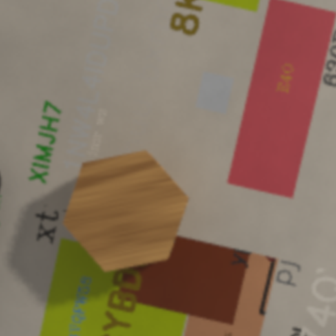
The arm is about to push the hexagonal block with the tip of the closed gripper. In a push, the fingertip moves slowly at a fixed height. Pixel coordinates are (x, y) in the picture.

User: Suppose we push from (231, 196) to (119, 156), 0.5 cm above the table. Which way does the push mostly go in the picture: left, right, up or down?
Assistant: left

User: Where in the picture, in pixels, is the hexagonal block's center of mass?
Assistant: (129, 210)

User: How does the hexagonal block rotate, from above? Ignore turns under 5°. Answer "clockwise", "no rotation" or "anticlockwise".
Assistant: anticlockwise
